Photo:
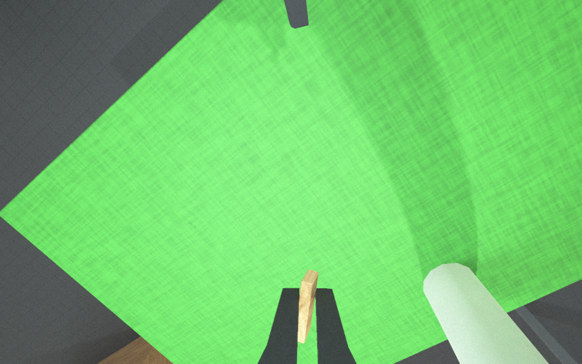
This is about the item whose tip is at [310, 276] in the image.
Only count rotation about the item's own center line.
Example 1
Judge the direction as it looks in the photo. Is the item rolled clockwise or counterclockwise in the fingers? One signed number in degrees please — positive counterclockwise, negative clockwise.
-17.7
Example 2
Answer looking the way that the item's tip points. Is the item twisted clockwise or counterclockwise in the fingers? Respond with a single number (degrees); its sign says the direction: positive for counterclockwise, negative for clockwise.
+17.7
